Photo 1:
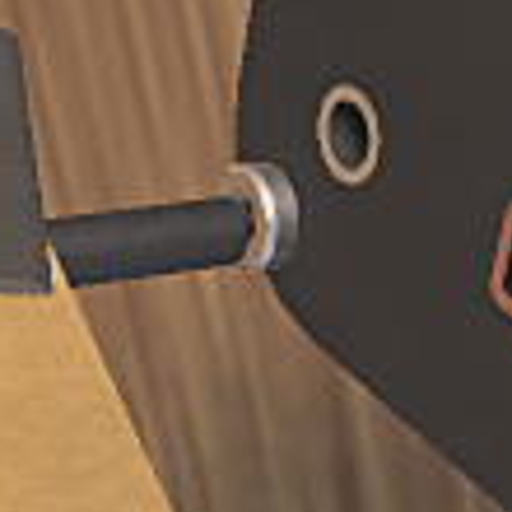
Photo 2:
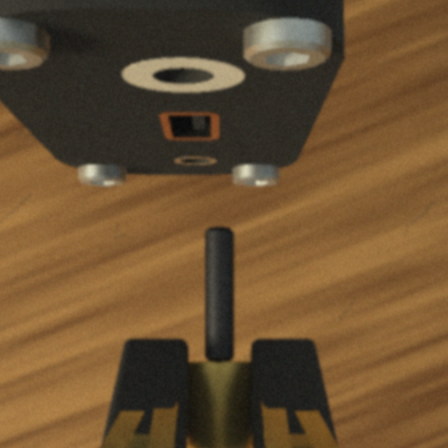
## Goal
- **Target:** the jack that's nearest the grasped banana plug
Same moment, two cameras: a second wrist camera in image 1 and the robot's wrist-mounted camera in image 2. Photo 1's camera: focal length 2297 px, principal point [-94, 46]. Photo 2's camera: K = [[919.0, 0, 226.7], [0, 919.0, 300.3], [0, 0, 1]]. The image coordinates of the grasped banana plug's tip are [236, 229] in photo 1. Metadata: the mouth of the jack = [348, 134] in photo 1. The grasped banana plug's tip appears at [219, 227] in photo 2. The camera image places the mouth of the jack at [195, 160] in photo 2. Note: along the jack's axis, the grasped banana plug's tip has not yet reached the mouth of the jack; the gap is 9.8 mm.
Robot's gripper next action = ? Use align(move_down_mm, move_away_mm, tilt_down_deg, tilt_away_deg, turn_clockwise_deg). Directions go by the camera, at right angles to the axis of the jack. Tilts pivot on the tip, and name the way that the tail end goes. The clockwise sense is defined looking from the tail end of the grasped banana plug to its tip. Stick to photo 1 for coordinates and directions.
align(-4.7, 1.6, 0, 0, 0)
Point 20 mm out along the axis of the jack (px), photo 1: [58, 168]
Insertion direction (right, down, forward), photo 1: [0.90, -0.08, 0.42]
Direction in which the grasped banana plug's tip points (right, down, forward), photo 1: [0.90, -0.08, 0.42]
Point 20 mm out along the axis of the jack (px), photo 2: [195, 304]
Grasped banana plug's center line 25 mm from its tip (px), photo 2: [219, 414]
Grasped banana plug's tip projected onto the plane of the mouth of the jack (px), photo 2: [219, 155]
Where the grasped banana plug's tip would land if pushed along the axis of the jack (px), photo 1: [375, 211]
